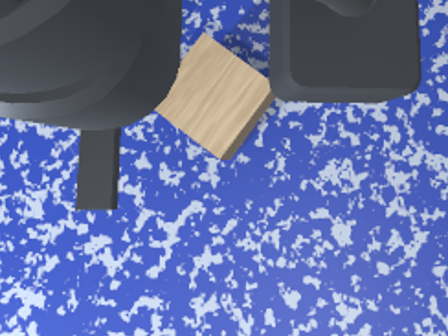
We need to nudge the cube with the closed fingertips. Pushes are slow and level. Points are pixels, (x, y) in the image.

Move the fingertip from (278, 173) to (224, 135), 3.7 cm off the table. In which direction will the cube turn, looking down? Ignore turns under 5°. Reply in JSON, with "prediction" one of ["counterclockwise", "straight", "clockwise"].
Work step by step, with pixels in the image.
In the image, it goes mostly left.
The center of mass is at (217, 99). Projected to the push's height, it's at (213, 96).
The push's line passes below the center of mass.
Pushing left, below the center of mass, turns it clockwise.
Answer: {"prediction": "clockwise"}
